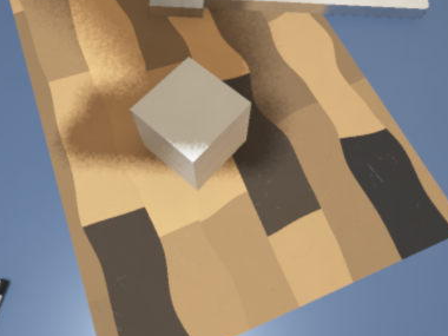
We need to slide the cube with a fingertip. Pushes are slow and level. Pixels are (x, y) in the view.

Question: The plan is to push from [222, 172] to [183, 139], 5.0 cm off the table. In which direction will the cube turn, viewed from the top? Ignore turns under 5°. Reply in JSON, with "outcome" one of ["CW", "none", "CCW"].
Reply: {"outcome": "CW"}
